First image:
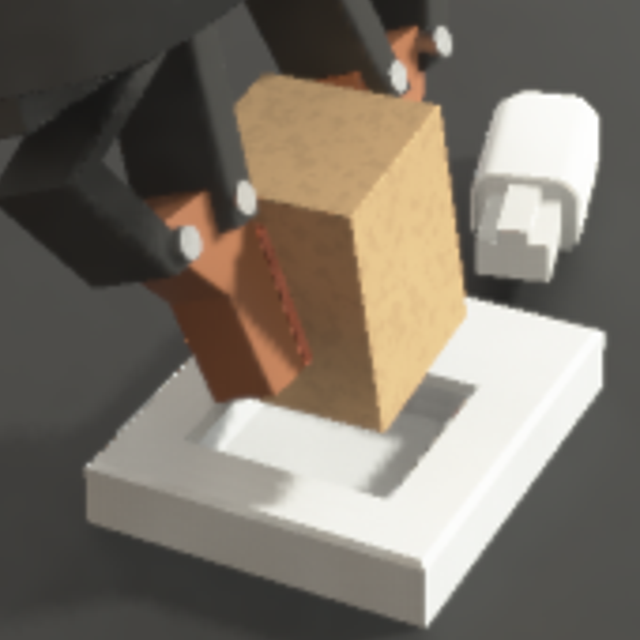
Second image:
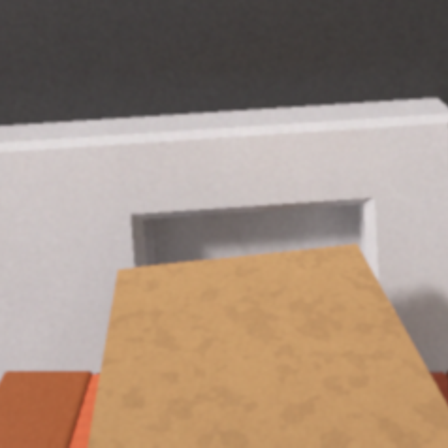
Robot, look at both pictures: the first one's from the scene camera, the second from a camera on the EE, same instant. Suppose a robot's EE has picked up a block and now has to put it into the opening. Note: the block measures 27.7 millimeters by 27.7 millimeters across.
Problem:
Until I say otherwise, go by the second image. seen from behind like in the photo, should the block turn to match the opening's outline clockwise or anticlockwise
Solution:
anticlockwise
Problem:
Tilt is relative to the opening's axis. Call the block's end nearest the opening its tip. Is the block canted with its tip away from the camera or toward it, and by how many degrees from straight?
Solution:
Tip toward the camera, 2°
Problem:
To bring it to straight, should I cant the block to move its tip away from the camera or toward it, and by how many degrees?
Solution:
Tip away from the camera, 2°
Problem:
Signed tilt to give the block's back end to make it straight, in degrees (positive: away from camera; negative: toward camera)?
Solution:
-2°
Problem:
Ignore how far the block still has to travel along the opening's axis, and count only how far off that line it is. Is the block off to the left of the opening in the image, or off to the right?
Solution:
It's off to the left.
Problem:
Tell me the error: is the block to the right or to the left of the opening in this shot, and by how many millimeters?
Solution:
To the left, 1.7 millimeters
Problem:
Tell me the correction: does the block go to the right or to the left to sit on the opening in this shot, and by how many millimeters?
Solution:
To the right, 1.7 millimeters
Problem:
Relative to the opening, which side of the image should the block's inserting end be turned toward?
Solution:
Right
